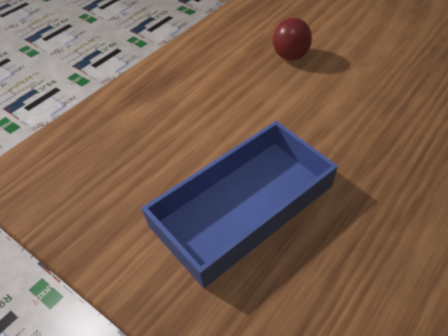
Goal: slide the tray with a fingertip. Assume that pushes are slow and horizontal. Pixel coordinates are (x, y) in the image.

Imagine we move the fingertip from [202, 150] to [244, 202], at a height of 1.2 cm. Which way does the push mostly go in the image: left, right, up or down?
down

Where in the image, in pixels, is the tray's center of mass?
[243, 199]

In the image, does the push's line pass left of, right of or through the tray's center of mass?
Through it

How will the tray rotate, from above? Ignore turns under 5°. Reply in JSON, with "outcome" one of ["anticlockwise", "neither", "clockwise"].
{"outcome": "neither"}
